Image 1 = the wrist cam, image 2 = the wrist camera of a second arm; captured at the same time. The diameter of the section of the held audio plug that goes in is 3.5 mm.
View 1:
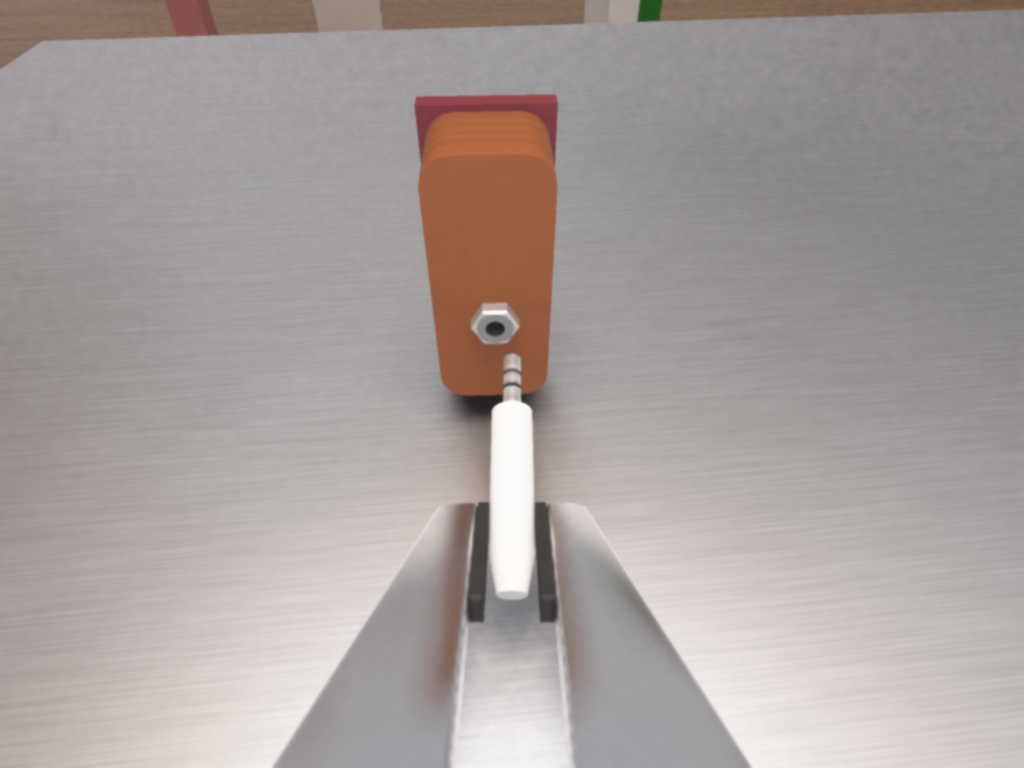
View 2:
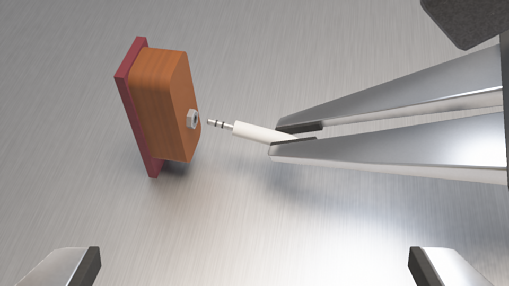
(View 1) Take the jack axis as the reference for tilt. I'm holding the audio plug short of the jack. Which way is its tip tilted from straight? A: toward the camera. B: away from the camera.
A
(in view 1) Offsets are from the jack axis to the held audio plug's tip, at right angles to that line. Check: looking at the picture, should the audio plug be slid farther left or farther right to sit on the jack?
Farther left
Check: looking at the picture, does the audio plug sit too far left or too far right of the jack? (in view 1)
Too far right
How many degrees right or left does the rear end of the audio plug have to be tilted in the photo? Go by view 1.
2° right.
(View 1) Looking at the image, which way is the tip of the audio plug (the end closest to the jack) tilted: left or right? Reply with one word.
right
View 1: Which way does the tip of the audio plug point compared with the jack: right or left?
Right
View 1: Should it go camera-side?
Yes.
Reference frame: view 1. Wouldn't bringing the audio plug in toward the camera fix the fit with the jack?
Yes
